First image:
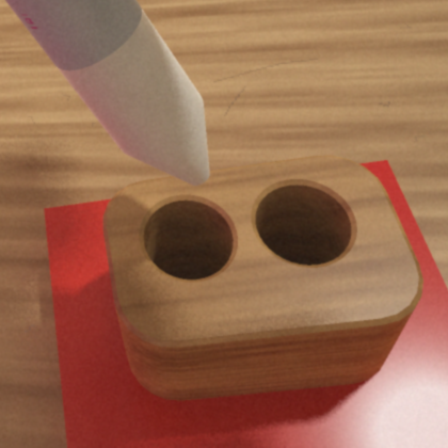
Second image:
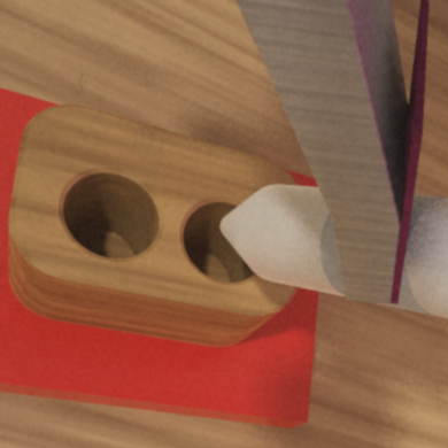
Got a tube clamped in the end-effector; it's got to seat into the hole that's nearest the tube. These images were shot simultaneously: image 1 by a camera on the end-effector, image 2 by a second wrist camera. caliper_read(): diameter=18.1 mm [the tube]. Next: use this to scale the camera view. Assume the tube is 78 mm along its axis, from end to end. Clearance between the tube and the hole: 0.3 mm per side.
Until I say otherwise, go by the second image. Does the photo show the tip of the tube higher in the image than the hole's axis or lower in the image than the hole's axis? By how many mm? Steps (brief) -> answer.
Tip at [230, 226], hole at [227, 240]
Gap along the axis ≈ 17.8 mm
Pushed straight in, it lands at [210, 253]
Its miss has a component of 15.1 px down in the image
Scale that way ≈ 4.31 px/mm
Offset = 15.1 / 4.31 = 3.5 mm
Final answer: lower, 3.5 mm
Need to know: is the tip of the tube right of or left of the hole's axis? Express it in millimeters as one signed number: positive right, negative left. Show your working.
Tip at [230, 226], hole at [227, 240]
Gap along the axis ≈ 17.8 mm
Pushed straight in, it lands at [210, 253]
Its miss has a component of 16.4 px left
Scale that way ≈ 4.64 px/mm
Offset = 16.4 / 4.64 = 3.5 mm
Final answer: -3.5
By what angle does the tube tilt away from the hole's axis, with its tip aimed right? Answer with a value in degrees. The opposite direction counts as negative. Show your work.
Tip at [230, 226]
50 mm back along its center line: [406, 252]
If it were straight, that would be at [313, 114]
The difference has a component of 114.0 px right
At about 6.16 px/mm, that's 114.0 / 6.16 = 18.5 mm
Its rear end leans asin(18.5 / 50) = 22° that way, so its tip points left
Final answer: -22
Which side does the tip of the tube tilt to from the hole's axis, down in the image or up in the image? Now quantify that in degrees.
up, 18°
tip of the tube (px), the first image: [199, 176]
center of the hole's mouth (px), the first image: [187, 236]
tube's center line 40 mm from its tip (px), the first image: [93, 30]
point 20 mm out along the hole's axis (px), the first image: [185, 189]
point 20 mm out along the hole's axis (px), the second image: [251, 209]
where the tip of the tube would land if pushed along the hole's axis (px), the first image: [199, 219]
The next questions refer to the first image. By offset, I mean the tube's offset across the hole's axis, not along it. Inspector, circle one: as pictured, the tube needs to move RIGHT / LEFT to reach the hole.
Left
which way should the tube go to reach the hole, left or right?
left
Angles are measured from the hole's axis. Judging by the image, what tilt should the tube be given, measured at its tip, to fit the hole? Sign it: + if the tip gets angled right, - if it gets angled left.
-26°
